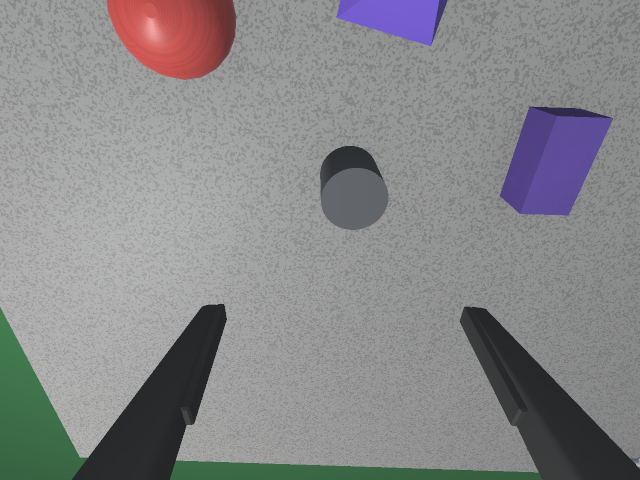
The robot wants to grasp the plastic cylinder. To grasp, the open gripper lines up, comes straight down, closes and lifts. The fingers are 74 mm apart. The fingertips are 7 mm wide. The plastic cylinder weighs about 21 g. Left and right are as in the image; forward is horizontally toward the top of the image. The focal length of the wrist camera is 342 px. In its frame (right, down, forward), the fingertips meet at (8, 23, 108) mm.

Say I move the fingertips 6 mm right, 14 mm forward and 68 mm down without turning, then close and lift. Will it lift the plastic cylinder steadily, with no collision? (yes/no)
yes

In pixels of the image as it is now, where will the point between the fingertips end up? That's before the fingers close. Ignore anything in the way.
(347, 187)

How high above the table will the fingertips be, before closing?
23 mm

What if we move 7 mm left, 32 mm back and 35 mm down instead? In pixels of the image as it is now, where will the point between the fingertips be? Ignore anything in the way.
(321, 310)

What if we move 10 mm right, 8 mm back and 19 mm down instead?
(366, 292)

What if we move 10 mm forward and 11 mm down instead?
(343, 265)

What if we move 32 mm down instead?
(338, 255)

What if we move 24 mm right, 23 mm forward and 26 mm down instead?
(412, 209)

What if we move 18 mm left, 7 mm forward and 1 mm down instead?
(285, 293)
